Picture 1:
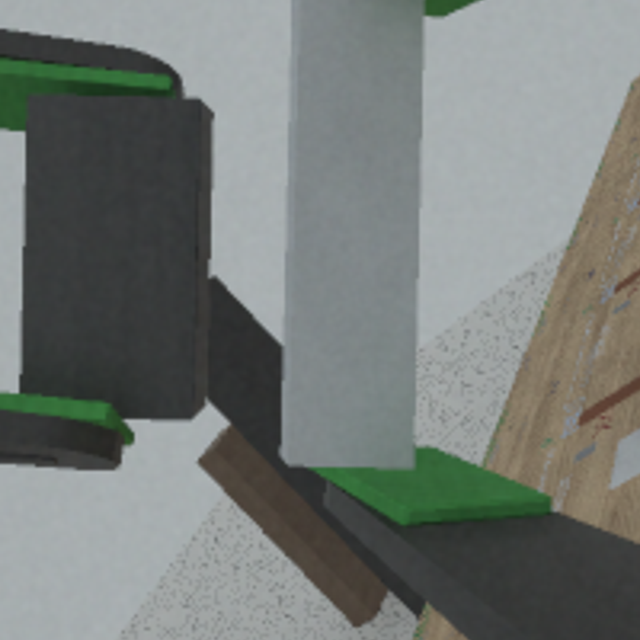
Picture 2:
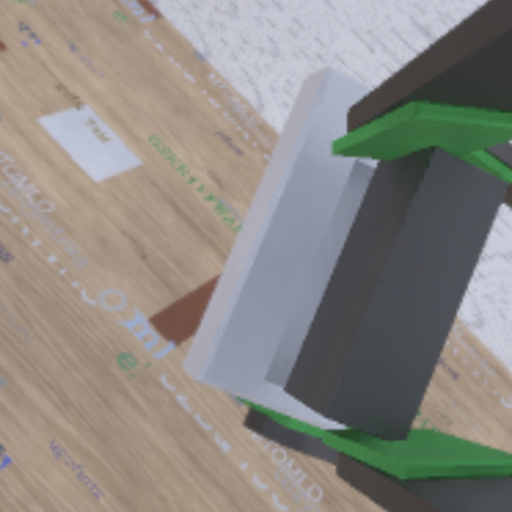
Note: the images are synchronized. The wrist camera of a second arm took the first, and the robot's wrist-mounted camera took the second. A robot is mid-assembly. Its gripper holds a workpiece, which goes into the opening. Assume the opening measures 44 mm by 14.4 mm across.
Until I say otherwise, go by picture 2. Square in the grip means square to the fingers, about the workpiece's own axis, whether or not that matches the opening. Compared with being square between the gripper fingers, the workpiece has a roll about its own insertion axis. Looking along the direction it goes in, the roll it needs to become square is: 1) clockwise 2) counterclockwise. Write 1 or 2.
2
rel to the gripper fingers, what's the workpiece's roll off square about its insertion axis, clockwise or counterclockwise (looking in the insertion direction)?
clockwise
